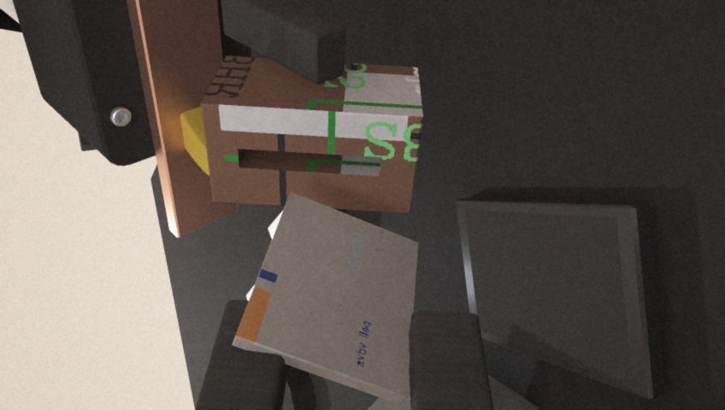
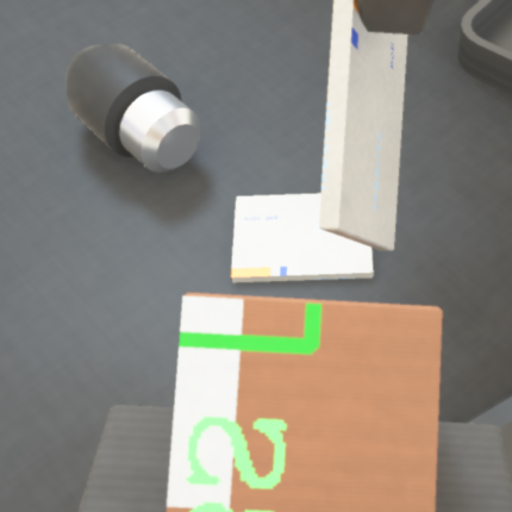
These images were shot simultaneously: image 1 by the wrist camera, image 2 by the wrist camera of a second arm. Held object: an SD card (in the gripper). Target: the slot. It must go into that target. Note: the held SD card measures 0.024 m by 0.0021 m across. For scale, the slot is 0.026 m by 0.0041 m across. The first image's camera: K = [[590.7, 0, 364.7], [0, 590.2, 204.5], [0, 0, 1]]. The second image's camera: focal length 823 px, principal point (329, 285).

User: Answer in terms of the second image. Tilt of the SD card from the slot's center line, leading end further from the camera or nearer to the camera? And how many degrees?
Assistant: further, 5 deg
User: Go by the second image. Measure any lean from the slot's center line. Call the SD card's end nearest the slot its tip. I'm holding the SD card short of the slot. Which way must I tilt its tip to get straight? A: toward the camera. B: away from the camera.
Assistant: A
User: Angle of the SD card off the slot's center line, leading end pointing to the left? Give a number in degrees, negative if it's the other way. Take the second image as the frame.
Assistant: +1
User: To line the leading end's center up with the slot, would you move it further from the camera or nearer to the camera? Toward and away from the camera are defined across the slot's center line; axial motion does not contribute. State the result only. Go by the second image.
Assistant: nearer
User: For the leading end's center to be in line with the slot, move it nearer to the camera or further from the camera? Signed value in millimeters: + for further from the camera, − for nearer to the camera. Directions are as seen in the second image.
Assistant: -8.8
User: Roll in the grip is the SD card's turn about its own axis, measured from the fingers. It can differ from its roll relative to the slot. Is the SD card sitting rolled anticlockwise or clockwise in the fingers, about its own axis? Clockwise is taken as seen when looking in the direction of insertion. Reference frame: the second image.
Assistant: clockwise
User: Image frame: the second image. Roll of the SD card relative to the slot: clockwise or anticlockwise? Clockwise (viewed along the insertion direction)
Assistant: clockwise
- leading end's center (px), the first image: (353, 221)
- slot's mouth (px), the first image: (309, 162)
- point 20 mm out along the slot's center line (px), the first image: (296, 232)
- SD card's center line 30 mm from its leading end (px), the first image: (322, 359)
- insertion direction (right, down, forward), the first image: [0.03, -0.60, 0.80]
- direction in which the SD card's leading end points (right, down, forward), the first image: [0.12, -0.60, 0.79]
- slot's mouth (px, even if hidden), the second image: (312, 318)
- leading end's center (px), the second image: (360, 241)
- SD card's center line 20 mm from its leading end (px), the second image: (371, 70)
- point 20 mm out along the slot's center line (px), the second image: (322, 132)
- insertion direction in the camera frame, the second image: [-0.05, 0.99, -0.12]
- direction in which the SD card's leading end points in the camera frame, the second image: [-0.07, 1.00, -0.03]
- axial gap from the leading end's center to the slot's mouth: 10.0 mm
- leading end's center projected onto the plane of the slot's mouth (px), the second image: (356, 327)
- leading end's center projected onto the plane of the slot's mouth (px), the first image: (355, 188)
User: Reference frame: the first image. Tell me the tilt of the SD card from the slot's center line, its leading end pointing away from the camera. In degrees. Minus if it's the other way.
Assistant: -1
